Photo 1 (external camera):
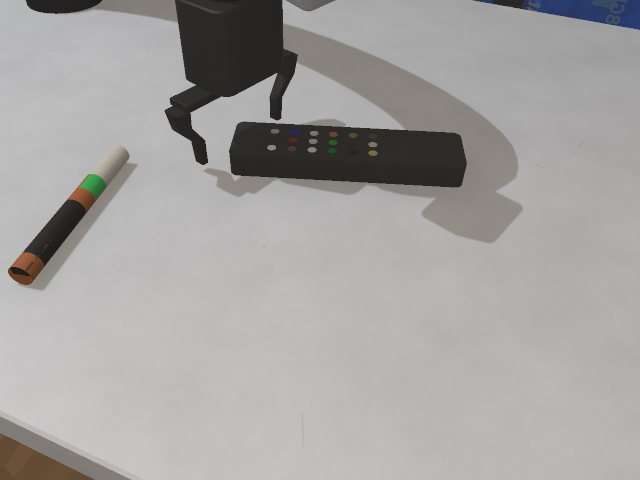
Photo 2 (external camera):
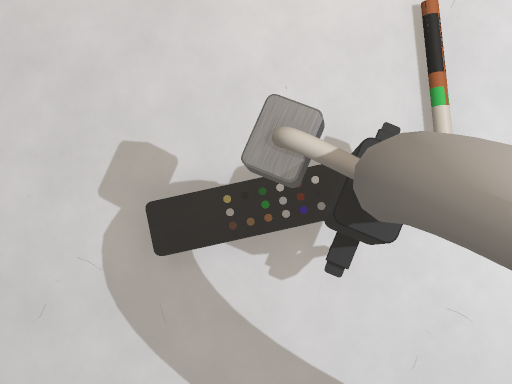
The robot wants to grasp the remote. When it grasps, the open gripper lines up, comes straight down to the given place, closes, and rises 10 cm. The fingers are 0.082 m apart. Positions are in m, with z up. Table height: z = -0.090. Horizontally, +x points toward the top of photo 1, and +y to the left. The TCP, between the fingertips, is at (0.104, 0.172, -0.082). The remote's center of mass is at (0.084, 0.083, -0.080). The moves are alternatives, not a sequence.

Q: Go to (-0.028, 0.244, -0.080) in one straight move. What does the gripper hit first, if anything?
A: The remote

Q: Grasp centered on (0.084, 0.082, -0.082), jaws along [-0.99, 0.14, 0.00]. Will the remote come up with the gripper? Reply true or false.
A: true

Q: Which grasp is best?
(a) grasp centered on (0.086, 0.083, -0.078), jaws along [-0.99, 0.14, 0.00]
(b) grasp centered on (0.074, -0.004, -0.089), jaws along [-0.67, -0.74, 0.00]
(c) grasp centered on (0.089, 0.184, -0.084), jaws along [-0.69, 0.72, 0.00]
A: (a)
